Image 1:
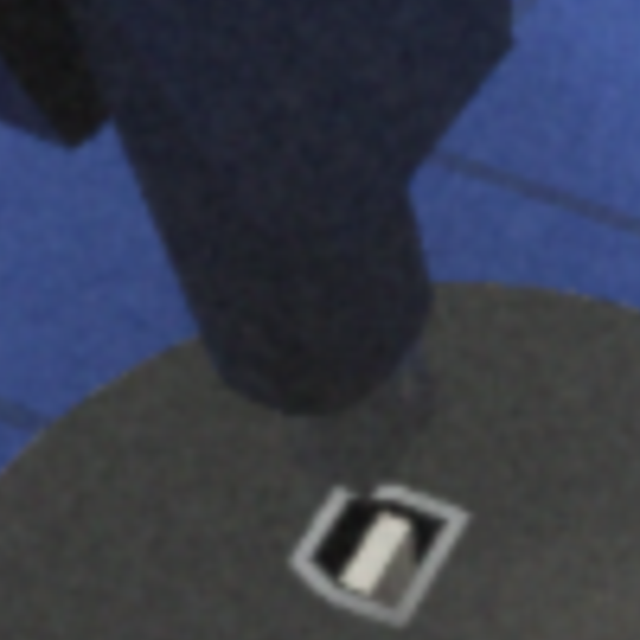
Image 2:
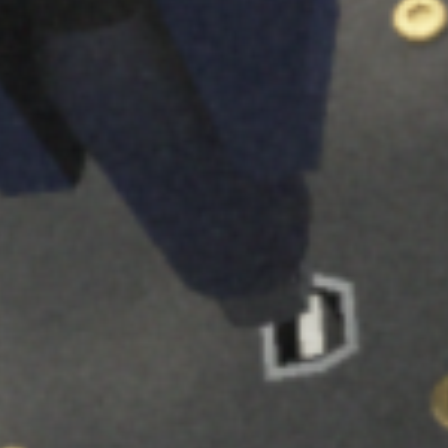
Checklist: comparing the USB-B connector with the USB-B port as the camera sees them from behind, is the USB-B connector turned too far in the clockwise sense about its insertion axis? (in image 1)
Yes
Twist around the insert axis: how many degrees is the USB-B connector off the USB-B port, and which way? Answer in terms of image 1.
7°, clockwise
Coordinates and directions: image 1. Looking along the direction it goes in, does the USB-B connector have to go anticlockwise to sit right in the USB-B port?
Yes
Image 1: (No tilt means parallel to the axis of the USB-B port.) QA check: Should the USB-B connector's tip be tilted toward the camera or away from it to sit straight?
The tip should be tilted 4° toward the camera.
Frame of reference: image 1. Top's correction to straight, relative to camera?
4° away from the camera.
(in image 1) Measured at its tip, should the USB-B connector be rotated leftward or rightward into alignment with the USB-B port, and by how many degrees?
Leftward, 6°
